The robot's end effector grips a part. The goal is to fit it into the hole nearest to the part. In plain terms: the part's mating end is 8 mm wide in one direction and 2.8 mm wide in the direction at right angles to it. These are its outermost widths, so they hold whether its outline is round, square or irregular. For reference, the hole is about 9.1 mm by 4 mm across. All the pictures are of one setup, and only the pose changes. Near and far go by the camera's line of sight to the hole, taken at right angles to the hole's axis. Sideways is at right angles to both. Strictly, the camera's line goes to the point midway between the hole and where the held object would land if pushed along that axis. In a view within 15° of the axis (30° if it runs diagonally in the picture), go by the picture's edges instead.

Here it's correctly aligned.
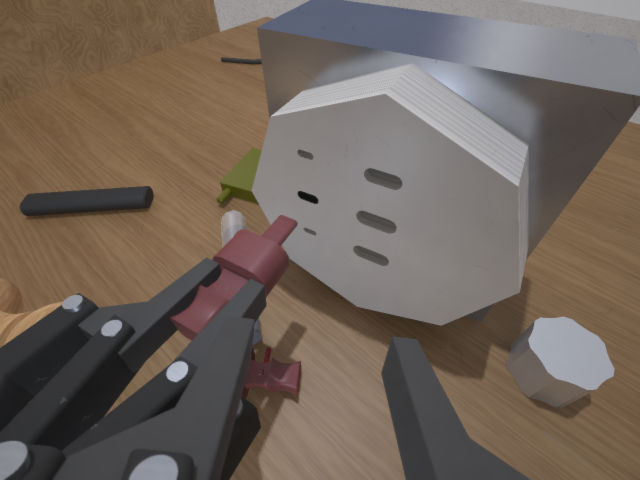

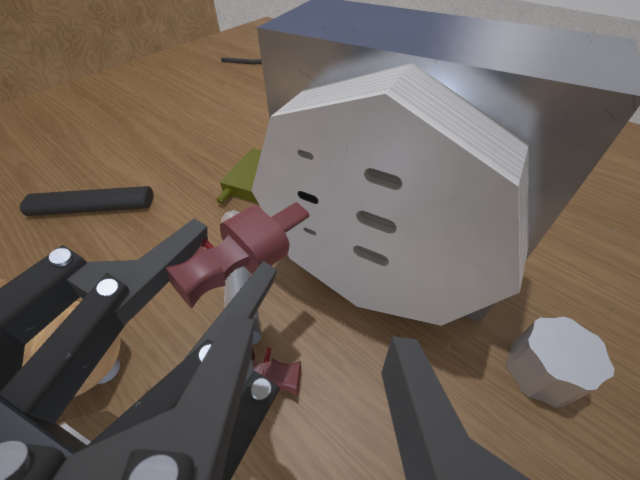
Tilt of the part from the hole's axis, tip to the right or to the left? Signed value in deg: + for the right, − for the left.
15
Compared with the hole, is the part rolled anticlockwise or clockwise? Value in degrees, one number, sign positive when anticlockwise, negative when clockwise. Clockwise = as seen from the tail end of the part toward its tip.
-12
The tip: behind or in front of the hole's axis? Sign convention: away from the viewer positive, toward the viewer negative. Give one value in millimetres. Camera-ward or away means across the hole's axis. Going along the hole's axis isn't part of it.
-1

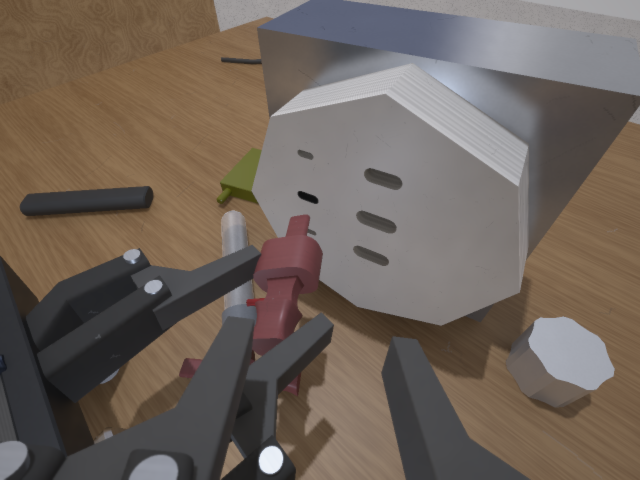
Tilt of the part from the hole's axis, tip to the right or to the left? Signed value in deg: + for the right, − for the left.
-19
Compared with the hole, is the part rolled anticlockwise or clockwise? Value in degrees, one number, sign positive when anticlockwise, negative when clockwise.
18
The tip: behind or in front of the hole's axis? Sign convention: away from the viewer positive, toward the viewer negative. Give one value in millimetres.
1

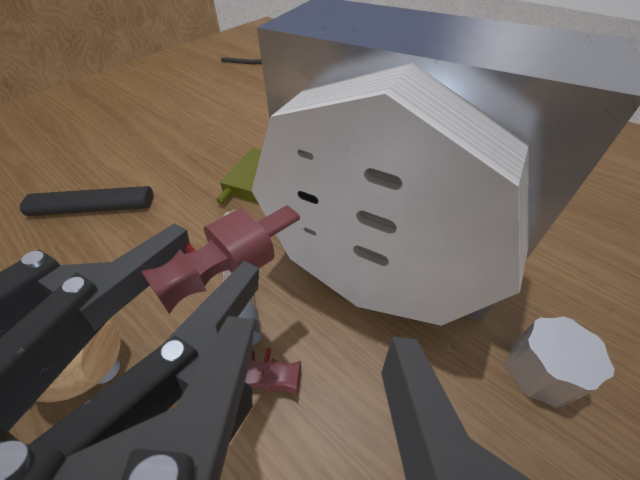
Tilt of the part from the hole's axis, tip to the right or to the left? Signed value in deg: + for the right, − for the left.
17
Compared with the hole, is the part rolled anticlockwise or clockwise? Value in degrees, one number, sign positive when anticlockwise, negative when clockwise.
0
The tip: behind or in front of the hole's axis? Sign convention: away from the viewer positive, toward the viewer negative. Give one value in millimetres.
-4
